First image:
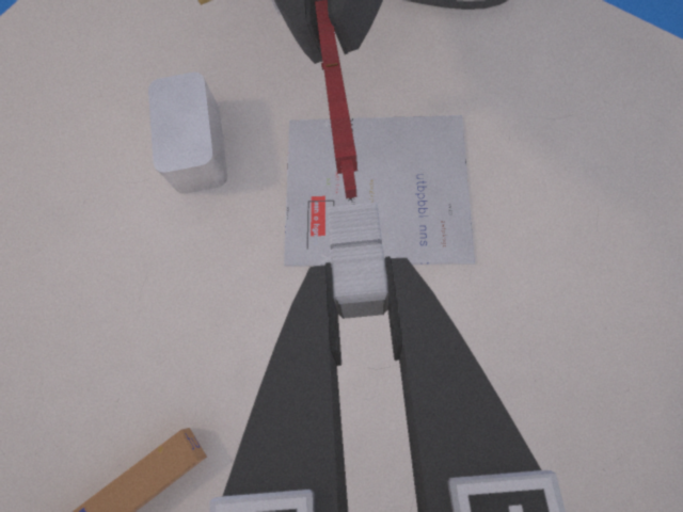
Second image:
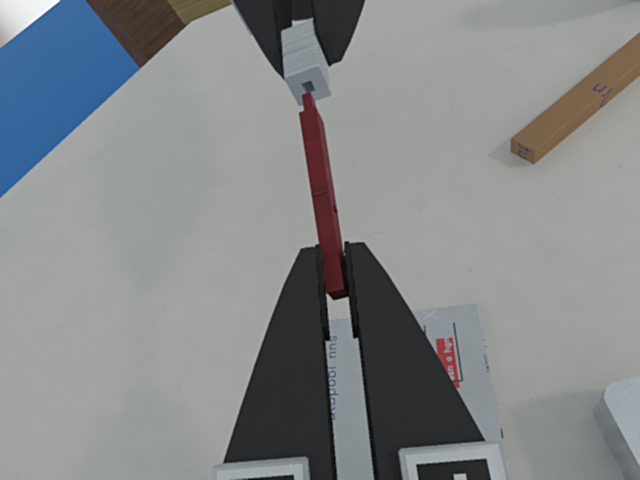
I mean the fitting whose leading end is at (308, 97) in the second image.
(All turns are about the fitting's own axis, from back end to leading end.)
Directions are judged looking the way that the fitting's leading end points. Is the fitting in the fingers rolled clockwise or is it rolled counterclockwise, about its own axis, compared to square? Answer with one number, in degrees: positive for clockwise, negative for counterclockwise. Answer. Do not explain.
-15

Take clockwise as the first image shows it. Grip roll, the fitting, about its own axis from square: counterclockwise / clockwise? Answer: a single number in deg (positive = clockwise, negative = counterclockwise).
15

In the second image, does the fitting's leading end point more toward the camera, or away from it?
Away

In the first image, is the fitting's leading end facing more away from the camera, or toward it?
Toward

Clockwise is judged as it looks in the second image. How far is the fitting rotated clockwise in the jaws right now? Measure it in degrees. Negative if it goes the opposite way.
-15
